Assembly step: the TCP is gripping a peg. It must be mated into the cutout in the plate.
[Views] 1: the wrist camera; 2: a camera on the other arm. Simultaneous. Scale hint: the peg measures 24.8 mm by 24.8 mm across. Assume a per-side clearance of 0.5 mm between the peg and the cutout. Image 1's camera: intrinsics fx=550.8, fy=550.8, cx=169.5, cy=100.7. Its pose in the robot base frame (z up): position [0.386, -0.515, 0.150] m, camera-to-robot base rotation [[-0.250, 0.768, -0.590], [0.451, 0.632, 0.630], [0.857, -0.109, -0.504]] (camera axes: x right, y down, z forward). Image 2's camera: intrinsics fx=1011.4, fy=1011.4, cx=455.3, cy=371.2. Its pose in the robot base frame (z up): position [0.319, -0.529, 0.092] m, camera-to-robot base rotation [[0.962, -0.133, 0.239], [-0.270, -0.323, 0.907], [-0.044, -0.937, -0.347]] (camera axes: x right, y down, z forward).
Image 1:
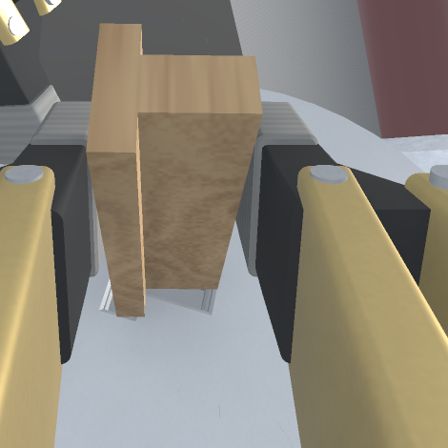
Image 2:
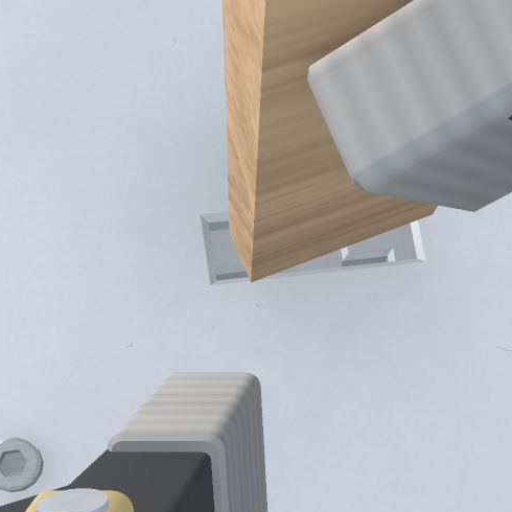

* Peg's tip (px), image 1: x=168, y=267
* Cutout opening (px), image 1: x=166, y=273
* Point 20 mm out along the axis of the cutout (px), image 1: x=175, y=245
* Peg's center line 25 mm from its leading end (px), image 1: x=169, y=224
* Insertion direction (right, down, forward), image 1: [-0.11, 0.58, 0.81]
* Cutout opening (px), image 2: x=304, y=174
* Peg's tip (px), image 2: x=305, y=158
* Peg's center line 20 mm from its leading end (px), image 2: x=317, y=89
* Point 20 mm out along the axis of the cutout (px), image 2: x=314, y=94
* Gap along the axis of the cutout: 4.5 mm
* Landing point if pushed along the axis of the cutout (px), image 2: x=303, y=175
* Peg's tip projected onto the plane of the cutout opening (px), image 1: x=166, y=272
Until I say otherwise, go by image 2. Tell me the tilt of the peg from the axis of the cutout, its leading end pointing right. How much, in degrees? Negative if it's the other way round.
-1
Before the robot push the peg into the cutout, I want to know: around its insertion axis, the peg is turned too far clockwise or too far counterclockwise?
Too far counterclockwise
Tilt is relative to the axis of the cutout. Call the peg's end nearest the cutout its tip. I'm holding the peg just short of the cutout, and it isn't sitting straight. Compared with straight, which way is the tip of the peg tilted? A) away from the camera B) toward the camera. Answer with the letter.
A
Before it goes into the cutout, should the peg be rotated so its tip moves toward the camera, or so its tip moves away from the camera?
It should be rotated so its tip moves toward the camera.
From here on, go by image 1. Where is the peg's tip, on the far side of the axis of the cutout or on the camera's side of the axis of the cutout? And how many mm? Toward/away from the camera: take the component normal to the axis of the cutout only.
0.1 mm to the far side
